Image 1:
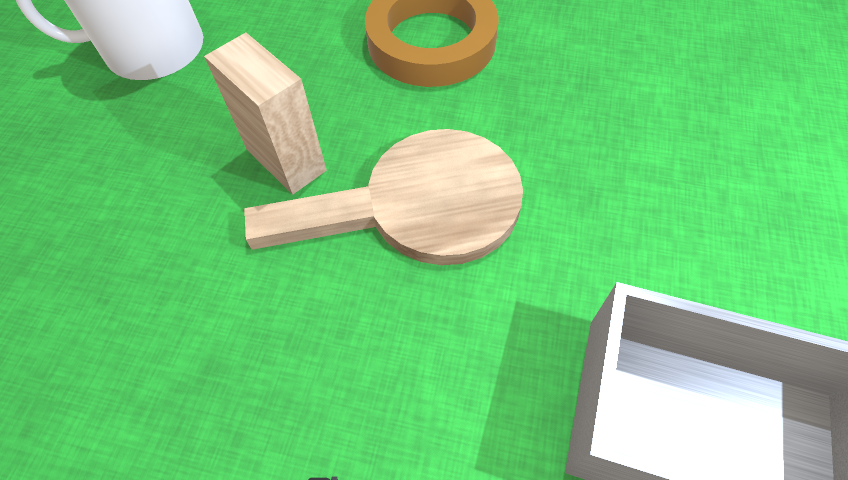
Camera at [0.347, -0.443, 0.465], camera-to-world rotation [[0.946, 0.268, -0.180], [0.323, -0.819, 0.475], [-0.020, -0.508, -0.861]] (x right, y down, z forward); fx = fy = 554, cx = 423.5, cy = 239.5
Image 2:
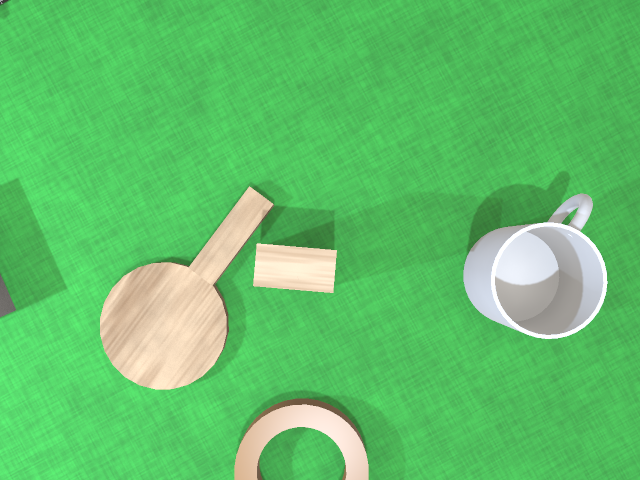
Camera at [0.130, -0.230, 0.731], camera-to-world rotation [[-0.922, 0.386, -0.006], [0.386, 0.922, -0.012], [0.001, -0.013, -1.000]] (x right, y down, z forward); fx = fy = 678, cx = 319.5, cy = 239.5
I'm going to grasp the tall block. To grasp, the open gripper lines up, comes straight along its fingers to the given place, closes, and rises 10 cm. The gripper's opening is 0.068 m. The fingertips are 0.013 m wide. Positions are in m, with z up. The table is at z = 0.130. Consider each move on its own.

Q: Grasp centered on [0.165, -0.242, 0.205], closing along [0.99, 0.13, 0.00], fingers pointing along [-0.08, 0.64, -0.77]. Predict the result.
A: It slips out as the fingers close.

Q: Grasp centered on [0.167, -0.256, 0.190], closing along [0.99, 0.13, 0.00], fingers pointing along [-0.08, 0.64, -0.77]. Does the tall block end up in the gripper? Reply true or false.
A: false

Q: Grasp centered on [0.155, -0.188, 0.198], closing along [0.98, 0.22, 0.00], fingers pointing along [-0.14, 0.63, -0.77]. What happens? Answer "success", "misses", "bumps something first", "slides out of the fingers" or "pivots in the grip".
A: bumps something first

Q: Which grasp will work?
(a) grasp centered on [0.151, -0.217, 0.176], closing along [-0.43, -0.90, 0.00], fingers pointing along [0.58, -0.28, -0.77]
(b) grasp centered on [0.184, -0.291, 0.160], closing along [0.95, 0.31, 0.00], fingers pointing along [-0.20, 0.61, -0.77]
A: (a)

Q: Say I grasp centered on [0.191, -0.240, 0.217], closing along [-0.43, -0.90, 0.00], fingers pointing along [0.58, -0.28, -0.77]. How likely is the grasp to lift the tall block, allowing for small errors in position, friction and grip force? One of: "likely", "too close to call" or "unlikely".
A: too close to call

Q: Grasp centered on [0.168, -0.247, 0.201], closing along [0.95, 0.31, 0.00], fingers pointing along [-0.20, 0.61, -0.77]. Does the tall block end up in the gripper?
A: No

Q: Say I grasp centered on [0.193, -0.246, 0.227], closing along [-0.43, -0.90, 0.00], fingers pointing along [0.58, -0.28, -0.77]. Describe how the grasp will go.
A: The fingers miss it, and close on air.

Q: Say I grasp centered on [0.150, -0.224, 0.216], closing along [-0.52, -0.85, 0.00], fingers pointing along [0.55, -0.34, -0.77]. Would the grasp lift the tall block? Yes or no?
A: Yes

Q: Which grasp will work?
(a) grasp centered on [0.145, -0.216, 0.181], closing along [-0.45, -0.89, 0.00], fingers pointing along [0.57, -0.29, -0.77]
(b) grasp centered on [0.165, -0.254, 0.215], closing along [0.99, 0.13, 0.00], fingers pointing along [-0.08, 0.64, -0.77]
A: (a)
